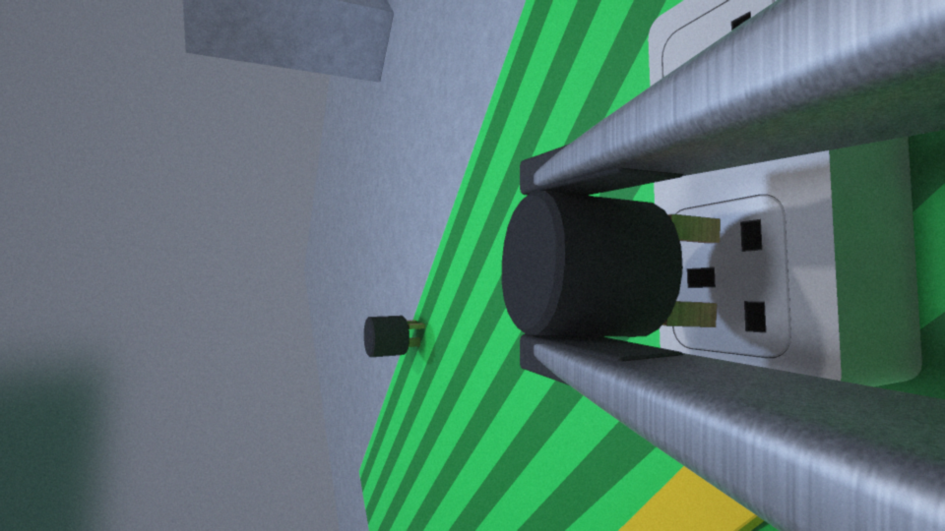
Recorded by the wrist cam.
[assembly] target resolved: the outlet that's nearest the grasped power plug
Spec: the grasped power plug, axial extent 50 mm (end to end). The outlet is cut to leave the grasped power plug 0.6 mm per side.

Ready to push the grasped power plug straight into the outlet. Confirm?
Not yet. Tilt the grasped power plug's rear end 4° down in the image and 8° towards the camera, pivoting on its tip. Turn it 3° counterclockwise, as seen from its rear end. Move the grasped power plug 1 mm down in the image and 1 mm towards the camera. Then slide it straight in.
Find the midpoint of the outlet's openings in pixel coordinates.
(722, 277)
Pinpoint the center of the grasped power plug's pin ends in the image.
(688, 272)
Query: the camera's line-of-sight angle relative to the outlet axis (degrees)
39
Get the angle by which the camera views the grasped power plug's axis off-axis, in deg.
50
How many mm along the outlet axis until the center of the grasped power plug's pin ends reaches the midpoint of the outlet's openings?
12 mm
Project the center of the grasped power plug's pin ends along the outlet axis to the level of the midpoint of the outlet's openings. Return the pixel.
(717, 272)
